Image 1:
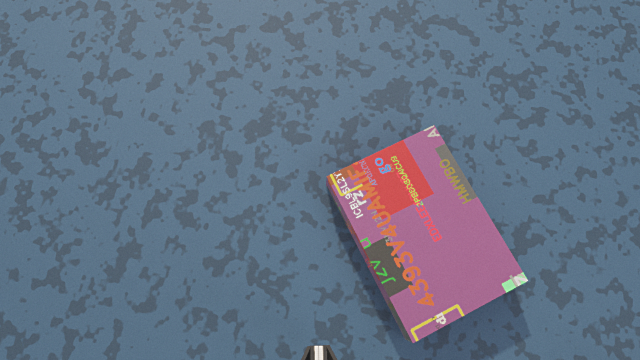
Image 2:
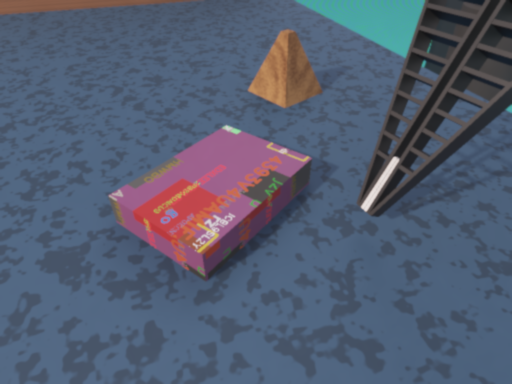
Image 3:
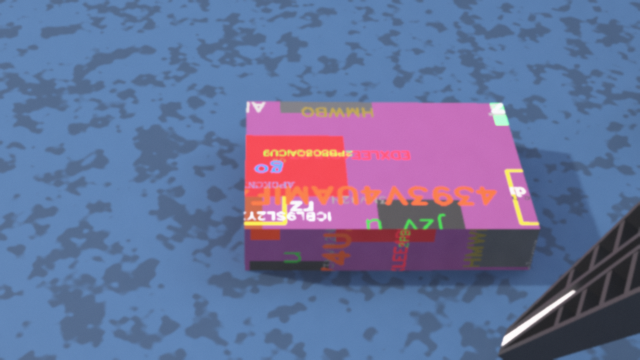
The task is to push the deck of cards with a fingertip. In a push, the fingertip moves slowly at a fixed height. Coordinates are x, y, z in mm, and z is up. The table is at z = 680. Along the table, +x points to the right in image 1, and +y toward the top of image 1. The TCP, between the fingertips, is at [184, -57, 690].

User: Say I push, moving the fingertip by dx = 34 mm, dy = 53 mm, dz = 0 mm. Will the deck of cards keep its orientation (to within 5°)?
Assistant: No

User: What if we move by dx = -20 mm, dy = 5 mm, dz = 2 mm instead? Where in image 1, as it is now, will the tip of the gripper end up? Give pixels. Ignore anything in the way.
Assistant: [272, 339]

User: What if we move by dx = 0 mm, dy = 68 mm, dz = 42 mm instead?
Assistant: [319, 175]
